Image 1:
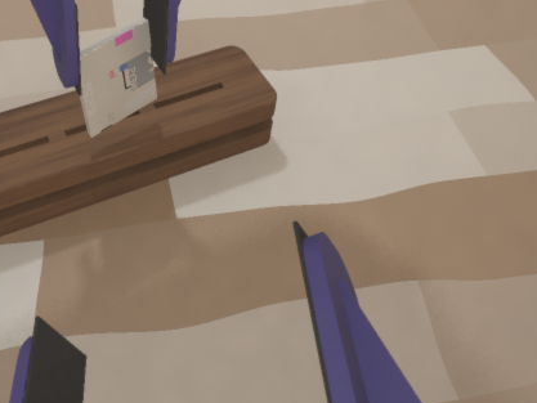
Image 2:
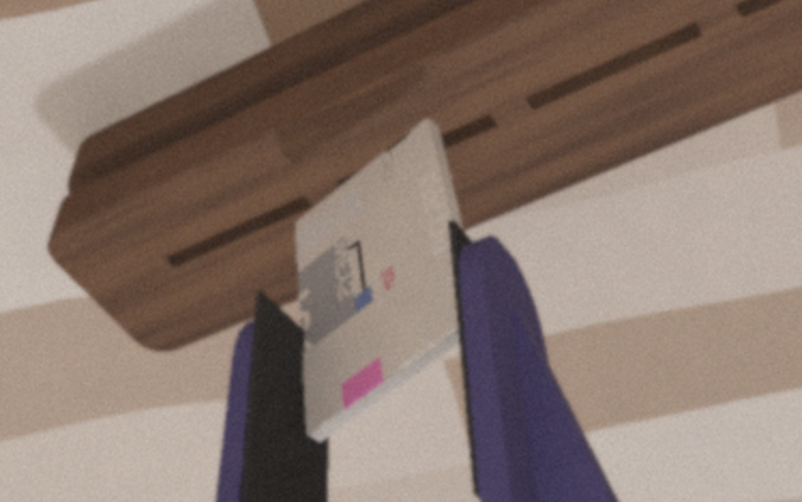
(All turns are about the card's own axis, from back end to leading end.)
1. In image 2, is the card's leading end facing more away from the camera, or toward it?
Away

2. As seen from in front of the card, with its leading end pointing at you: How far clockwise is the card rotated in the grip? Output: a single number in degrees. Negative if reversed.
13
